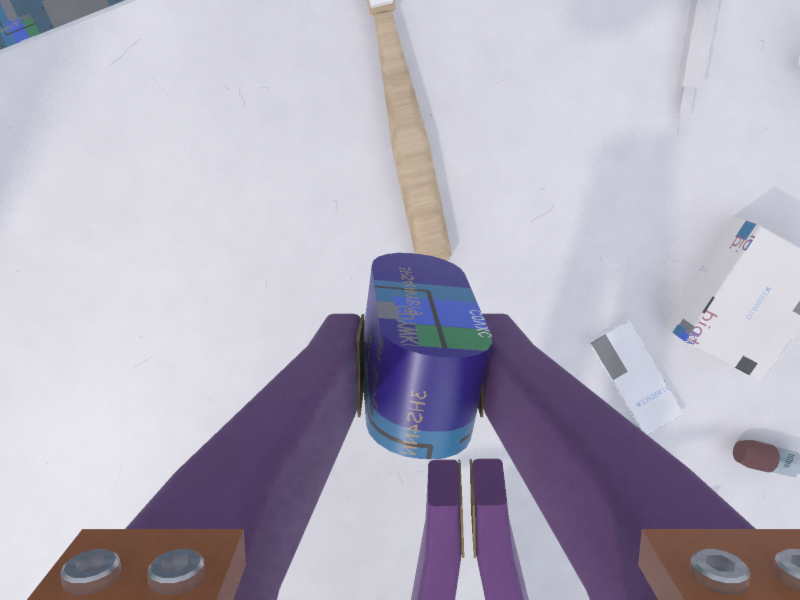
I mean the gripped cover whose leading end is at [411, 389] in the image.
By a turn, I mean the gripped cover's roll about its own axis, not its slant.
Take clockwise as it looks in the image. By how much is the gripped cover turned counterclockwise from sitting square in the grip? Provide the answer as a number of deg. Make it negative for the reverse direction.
5
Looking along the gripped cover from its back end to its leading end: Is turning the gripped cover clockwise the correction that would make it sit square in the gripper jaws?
yes
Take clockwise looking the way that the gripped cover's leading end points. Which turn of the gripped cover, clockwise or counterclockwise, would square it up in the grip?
clockwise
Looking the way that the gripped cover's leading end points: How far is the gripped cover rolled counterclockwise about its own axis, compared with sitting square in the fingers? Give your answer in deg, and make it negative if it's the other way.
5
